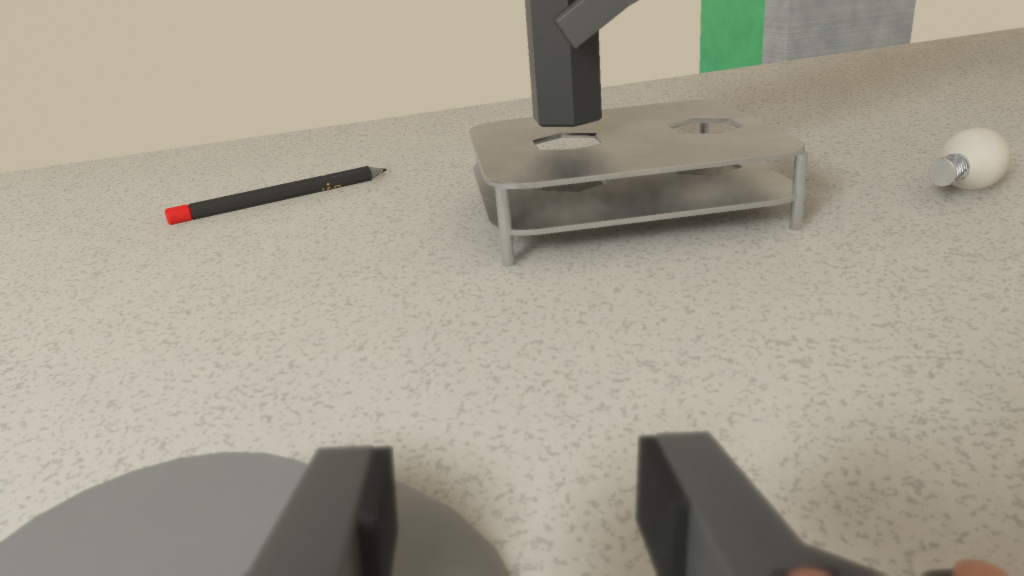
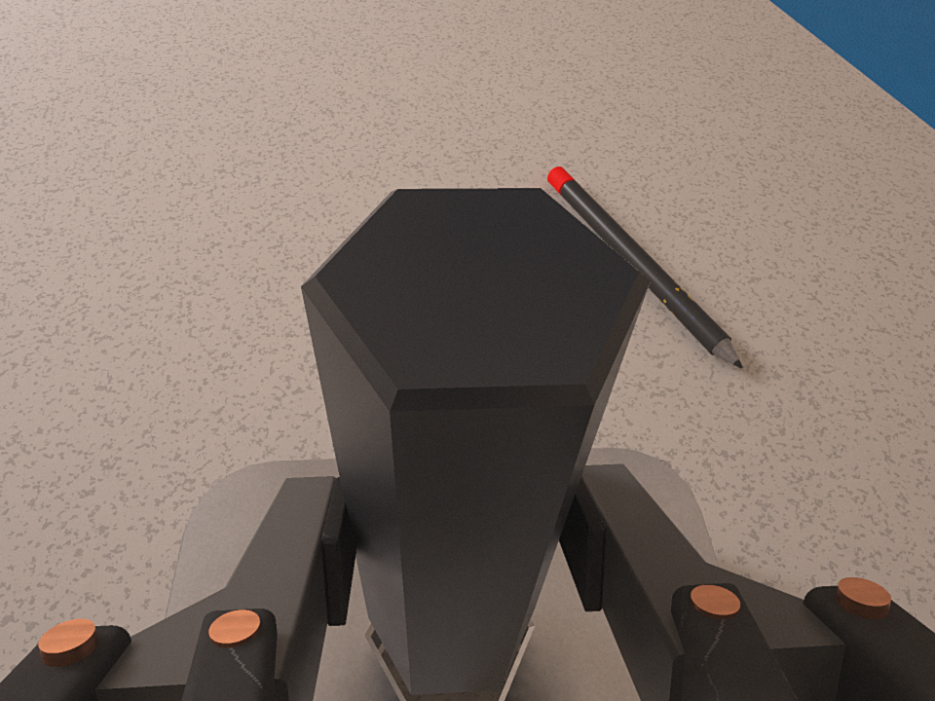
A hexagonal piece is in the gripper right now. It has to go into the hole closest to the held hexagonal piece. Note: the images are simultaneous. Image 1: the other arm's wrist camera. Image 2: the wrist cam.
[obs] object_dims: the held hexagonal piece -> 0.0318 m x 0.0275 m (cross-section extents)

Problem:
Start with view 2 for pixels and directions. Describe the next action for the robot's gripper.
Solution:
It's lined up and straight, so slide it straight in.
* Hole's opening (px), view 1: (568, 140)
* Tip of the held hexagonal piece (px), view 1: (567, 120)
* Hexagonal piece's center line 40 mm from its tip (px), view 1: (561, 23)
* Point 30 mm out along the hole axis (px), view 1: (564, 71)
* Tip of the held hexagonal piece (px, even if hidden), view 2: (452, 615)
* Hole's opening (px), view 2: (450, 630)
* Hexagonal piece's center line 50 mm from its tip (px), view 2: (462, 489)
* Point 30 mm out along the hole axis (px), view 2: (452, 572)
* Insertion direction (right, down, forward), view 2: [-0.03, 0.65, 0.76]
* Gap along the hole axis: 9 mm
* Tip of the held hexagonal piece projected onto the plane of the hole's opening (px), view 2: (451, 630)
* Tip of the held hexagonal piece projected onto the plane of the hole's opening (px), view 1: (568, 140)
